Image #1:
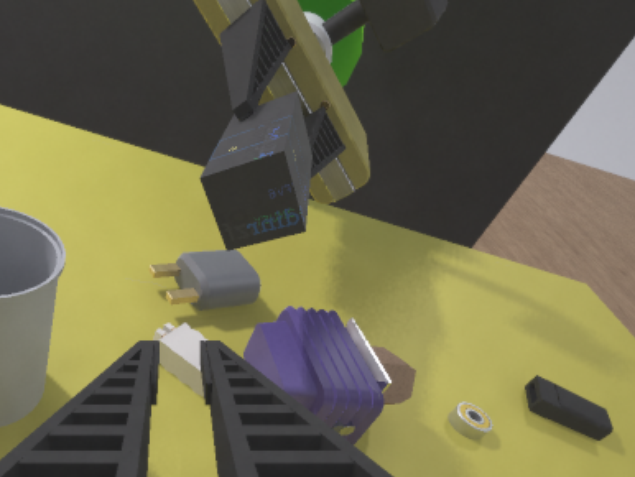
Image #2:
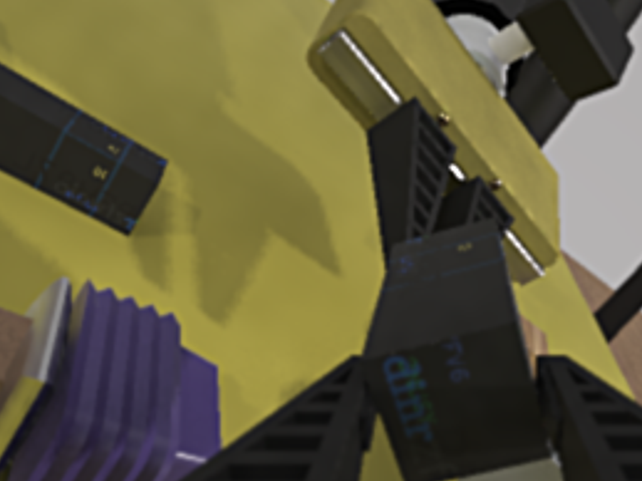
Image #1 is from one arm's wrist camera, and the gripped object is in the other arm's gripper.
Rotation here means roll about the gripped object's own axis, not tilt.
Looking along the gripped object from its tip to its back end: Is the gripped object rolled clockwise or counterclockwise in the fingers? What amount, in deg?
clockwise, 16°

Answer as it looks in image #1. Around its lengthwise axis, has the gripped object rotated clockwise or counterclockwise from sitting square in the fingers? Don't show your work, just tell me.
clockwise

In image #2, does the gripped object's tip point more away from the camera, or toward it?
away

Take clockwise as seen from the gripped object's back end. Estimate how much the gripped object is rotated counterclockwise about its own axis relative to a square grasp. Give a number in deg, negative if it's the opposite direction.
16
